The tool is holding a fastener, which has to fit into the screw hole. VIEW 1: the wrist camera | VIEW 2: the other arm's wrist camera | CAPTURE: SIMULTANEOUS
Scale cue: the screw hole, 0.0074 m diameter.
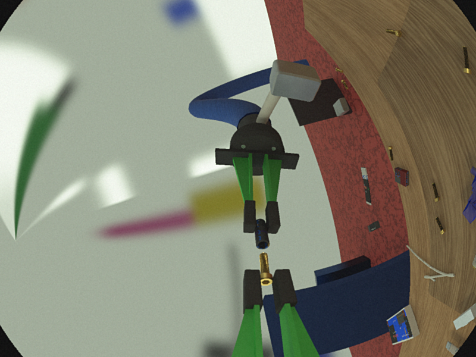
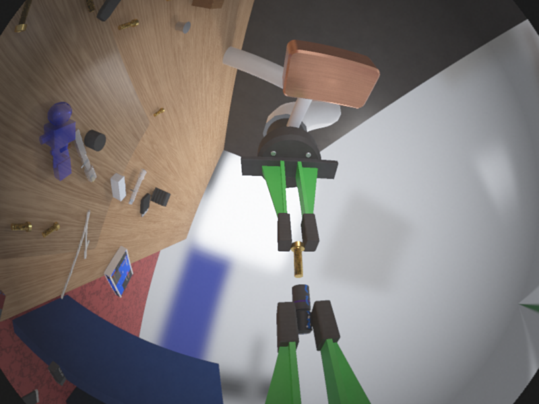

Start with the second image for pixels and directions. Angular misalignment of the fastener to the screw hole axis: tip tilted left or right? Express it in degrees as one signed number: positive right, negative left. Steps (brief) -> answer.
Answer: Tip at (298, 276)
20 mm back along its center line: (297, 249)
If it were straight, that would be at (296, 249)
The difference has a component of 1.0 px right
At about 1.47 px/mm, that's 1.0 / 1.47 = 0.7 mm
Its rear end leans asin(0.7 / 20) = 2° that way, so its tip points left
Final answer: -2

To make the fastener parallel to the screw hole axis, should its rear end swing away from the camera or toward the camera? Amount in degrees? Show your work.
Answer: Tip at (298, 276)
20 mm back along its center line: (297, 249)
If it were straight, that would be at (296, 249)
The difference has a component of 0.0 px toward the camera
At about 0.74 px/mm, that's 0.0 / 0.74 = 0.0 mm
Its rear end leans asin(0.0 / 20) = 0° that way
Final answer: 0°
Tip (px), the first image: (263, 255)
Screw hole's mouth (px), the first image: (262, 244)
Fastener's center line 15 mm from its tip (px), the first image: (264, 270)
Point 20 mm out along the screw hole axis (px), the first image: (265, 265)
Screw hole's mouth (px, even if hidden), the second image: (300, 286)
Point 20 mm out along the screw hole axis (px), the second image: (298, 258)
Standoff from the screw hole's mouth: 8.0 mm
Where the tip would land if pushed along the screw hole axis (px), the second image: (299, 288)
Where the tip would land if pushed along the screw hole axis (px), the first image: (262, 247)
